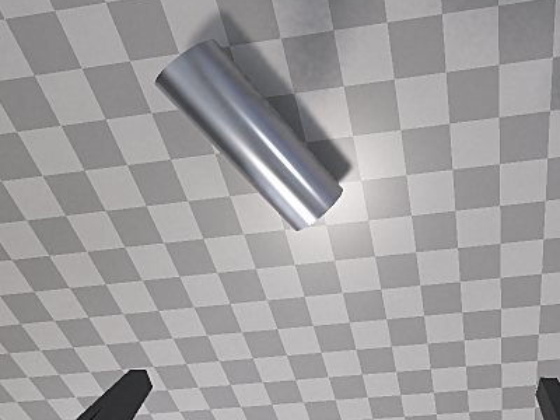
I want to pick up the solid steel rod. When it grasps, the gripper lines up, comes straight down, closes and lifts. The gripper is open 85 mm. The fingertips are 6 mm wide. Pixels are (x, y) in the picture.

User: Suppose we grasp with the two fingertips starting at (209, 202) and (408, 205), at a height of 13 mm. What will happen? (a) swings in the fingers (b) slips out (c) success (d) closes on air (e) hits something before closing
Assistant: b
